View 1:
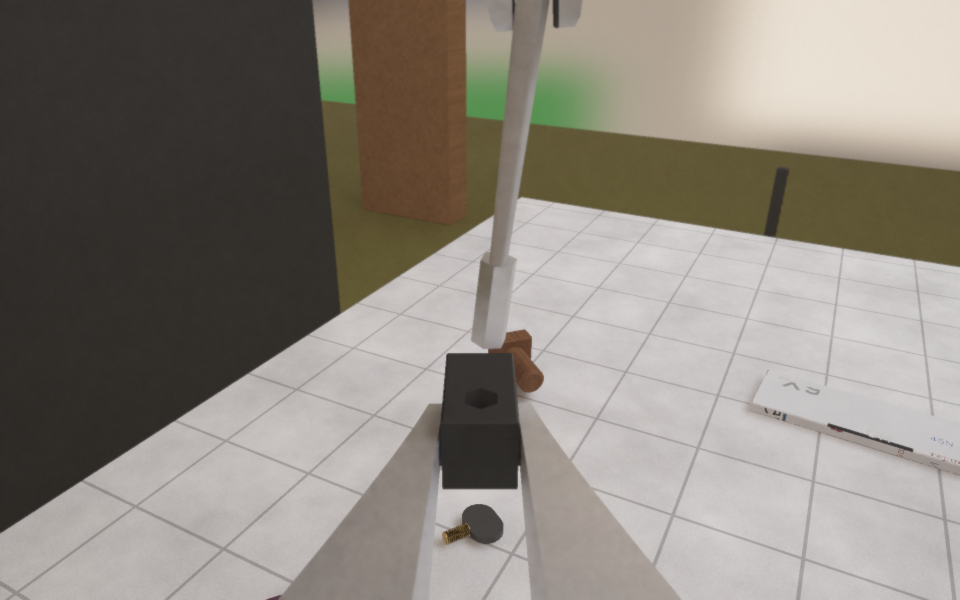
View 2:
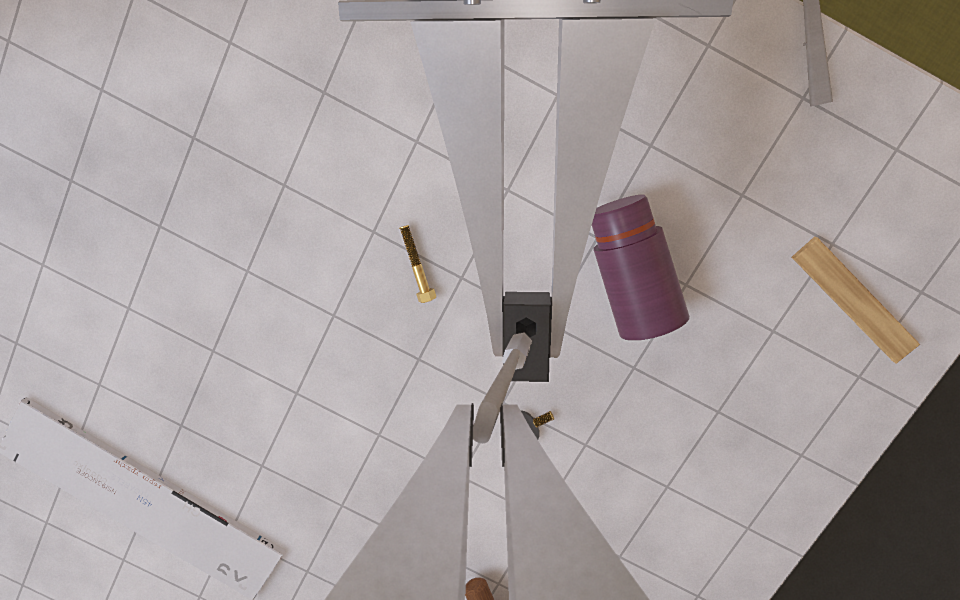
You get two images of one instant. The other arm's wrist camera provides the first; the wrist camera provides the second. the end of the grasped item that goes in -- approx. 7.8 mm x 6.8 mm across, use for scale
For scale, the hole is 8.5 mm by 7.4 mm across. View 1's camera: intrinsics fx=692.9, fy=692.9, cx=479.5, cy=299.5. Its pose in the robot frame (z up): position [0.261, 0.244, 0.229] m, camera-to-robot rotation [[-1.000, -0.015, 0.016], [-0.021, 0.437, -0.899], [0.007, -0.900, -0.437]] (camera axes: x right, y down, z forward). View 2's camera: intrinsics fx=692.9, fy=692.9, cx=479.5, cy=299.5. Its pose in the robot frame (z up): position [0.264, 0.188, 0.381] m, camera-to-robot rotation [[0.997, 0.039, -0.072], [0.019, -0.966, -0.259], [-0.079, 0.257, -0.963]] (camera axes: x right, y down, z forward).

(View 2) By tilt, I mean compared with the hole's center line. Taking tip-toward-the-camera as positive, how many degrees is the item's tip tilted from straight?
-3 degrees
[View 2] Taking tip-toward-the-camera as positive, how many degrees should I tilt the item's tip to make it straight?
3 degrees
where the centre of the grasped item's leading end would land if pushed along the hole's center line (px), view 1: (487, 396)
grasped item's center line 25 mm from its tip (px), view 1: (501, 235)
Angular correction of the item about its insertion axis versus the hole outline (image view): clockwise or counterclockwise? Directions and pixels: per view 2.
counterclockwise
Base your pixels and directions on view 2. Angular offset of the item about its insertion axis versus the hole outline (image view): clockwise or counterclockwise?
clockwise
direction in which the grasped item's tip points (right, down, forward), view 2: [0.18, -0.20, 0.96]
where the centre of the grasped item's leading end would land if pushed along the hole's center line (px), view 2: (521, 330)
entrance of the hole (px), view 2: (526, 328)
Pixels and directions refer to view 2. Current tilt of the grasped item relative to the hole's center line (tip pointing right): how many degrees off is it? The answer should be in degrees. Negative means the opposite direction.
6
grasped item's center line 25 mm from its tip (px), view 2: (511, 364)
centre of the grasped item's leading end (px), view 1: (488, 340)
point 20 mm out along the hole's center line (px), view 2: (525, 346)
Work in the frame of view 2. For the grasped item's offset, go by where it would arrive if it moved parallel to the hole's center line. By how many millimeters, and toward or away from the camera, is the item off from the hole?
1 mm away from the camera.
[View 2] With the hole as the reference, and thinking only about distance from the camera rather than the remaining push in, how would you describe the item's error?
Further from the camera than the target
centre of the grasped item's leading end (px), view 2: (521, 342)
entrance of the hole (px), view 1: (481, 398)
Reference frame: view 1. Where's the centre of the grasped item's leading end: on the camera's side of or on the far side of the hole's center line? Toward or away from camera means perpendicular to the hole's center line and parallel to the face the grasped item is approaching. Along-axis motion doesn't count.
far side
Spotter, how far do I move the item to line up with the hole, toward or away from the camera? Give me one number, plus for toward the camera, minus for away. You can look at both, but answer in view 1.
+1 mm
